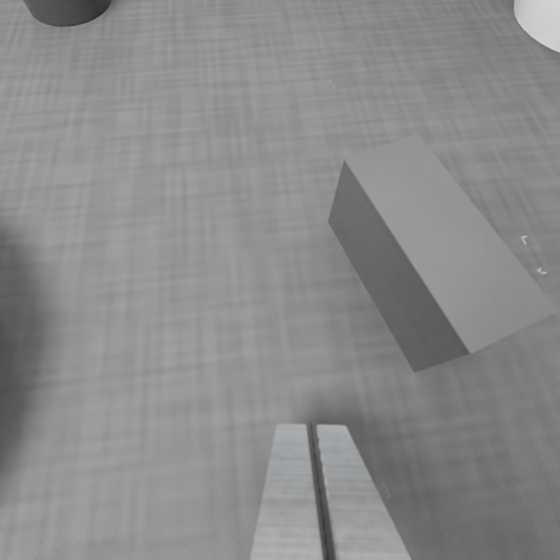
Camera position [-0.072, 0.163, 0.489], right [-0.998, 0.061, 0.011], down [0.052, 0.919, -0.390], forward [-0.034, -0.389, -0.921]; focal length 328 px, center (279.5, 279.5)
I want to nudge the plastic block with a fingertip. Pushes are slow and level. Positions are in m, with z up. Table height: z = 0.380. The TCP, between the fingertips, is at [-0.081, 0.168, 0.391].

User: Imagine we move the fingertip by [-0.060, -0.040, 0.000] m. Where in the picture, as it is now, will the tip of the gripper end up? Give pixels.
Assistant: [481, 289]

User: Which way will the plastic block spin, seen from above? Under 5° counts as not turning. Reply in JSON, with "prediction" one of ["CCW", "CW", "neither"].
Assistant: {"prediction": "CCW"}

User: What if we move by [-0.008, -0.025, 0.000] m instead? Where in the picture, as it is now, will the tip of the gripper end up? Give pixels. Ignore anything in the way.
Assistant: [326, 345]

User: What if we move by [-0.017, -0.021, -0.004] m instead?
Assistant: [358, 358]
